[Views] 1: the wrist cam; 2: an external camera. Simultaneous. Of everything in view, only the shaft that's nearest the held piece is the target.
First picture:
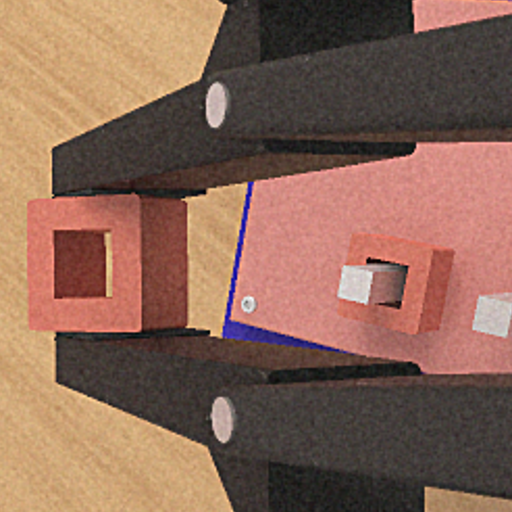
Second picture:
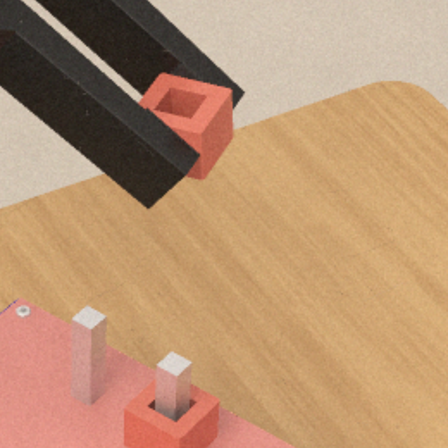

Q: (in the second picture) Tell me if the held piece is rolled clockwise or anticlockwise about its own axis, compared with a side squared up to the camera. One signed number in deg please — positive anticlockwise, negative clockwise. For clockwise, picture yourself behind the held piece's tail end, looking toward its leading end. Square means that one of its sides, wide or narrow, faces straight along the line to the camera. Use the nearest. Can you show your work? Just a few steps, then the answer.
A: Across its leading end, its midline runs from (148,141) to (219,158)
Square to the camera, that would run from (144,152) to (222,148)
So it's rolled about 26° clockwise
So: -26

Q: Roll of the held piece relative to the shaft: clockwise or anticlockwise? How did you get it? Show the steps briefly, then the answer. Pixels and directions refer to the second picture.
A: Across its leading end, its midline runs from (148,141) to (219,158)
Matched to the shaft, that would run from (152,136) to (215,163)
So it's rolled about 13° anticlockwise
So: Anticlockwise

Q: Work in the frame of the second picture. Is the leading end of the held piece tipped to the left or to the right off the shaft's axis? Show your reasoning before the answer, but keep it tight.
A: Leading end at (183,150)
10 mm back along its center line: (181,118)
If it were straight, that would be at (185,119)
The difference has a component of 3.3 px to the left
At about 4.02 px/mm, that's 3.3 / 4.02 = 0.8 mm
Its tail end leans asin(0.8 / 10) = 5° that way, so its leading end points to the right
So: Right

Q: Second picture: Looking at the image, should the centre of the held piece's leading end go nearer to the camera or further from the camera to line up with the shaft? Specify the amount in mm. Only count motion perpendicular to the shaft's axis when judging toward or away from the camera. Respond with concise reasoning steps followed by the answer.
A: The second picture: leading end at (183,150), shaft at (174,363)
The first picture: leading end at (133,264), shaft at (355,284)
Let g be the gap along the axis, d the offset away from the second picture's camera, and s the offset to the right in the second picture
s ≈ -0.2 mm
In the second picture it looks 53.9 mm out along the axis: 0.71 g + 0.7 d = 53.9
In the first picture it looks -5.4 mm across the axis (down is positive): 0.94 d + 0.33 s = -5.4
Solving: g = 81.5 mm, d = -5.7 mm
So: 5.7 mm further
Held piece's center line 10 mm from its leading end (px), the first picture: (99,264)
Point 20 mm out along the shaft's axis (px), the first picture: (314,287)
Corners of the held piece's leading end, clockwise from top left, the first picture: (80,204), (188,198), (189,328), (81,326)
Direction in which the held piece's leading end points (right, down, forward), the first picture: [0.52, 0.02, 0.85]
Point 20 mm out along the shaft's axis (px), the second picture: (176,311)
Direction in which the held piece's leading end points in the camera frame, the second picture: [-0.01, 0.76, 0.65]
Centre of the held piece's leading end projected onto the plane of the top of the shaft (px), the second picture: (172,378)
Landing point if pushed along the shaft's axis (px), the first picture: (346,260)

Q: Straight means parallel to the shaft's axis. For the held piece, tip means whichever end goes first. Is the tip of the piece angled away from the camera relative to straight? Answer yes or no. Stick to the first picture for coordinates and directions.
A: yes

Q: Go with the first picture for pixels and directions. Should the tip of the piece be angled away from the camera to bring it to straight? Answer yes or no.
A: no

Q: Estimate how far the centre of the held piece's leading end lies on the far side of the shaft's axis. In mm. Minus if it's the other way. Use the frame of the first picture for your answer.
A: 1.8
